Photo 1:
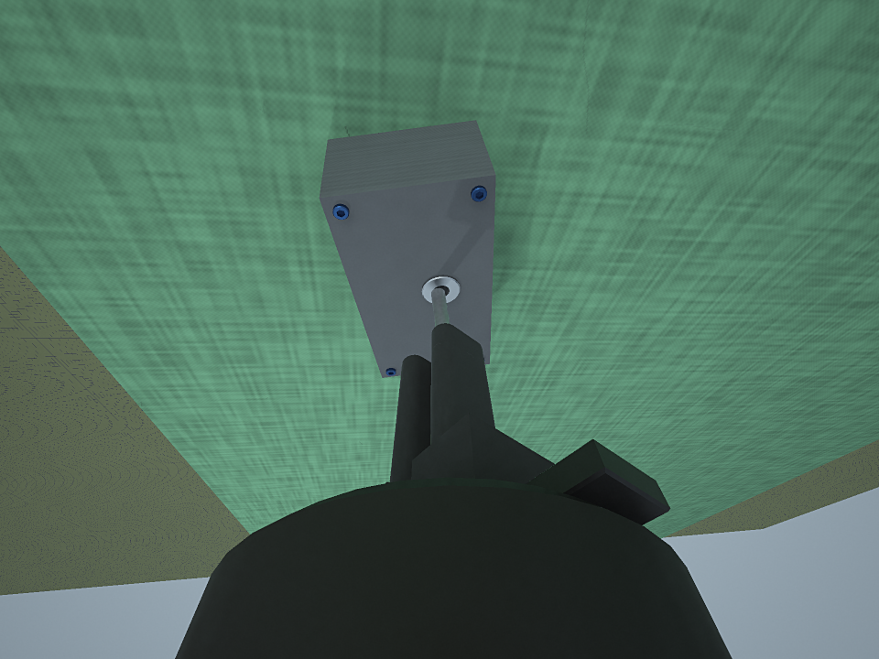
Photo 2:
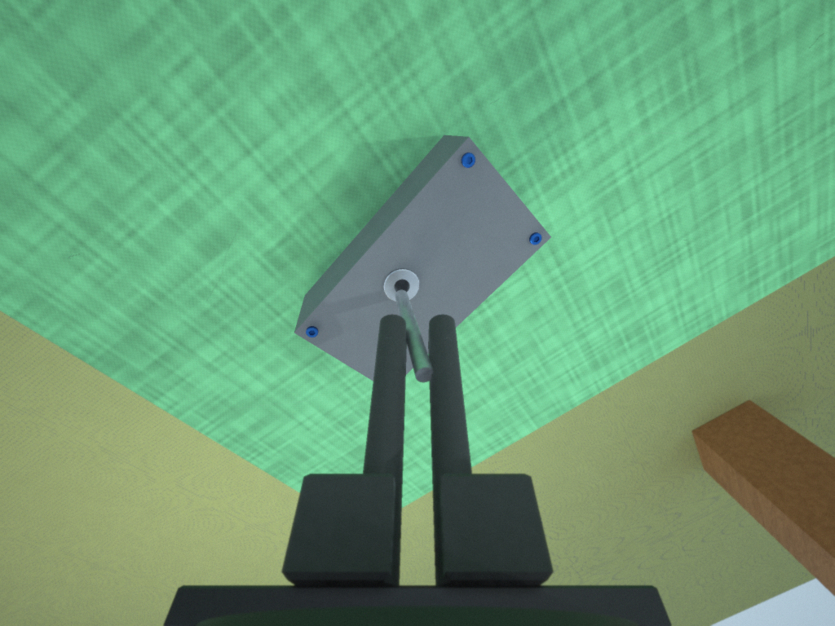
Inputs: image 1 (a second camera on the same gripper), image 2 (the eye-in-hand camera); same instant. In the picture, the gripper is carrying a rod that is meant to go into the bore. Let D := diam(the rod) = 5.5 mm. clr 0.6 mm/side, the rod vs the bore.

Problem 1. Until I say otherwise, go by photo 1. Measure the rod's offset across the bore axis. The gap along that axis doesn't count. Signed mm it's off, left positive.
1.4 mm
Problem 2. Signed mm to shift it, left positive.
-1.4 mm
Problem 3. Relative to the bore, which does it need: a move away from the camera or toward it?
away
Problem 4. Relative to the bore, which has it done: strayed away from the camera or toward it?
toward
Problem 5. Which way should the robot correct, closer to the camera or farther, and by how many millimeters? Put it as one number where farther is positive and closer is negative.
+2.6 mm
